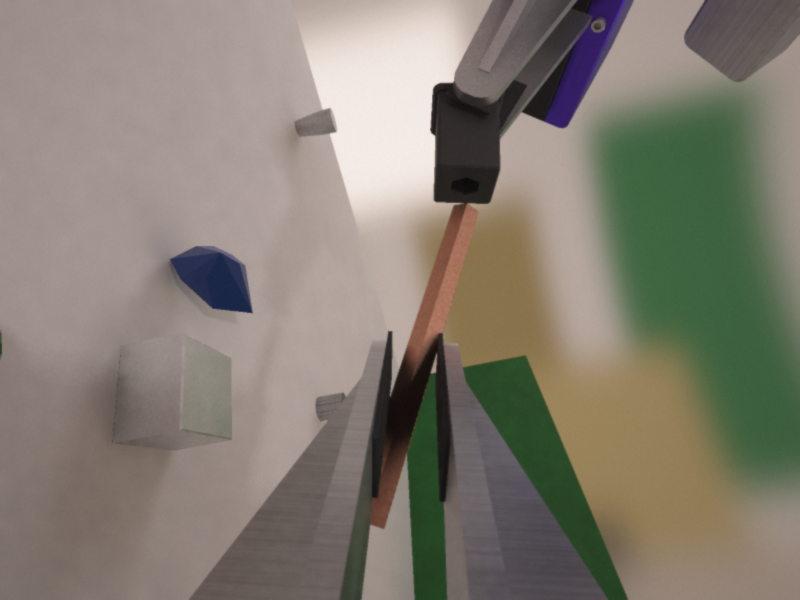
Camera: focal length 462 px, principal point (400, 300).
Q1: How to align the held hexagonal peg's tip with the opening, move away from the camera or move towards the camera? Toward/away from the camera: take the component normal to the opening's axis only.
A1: towards
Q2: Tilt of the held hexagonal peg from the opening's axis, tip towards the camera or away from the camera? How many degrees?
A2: away, 9.1°
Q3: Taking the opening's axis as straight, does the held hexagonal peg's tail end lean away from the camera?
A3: no
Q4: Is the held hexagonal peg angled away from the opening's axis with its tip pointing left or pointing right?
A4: right
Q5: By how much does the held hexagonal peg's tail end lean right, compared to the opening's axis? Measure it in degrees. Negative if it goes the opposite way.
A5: -13.7
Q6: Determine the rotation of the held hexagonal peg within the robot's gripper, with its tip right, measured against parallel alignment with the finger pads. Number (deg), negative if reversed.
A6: +14.6
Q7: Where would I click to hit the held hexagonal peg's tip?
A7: (465, 212)
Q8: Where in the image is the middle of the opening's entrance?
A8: (464, 186)
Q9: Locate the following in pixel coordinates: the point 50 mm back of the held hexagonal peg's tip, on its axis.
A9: (406, 398)
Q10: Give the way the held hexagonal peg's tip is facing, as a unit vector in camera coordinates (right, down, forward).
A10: [0.30, -0.85, 0.44]
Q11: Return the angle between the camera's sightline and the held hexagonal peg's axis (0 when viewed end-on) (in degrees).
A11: 51.5°
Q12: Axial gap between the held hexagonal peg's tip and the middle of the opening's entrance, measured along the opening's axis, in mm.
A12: 7 mm
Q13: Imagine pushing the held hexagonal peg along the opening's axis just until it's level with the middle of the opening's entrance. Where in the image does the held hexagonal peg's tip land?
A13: (465, 188)
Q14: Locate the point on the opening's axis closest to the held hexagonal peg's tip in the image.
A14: (464, 210)
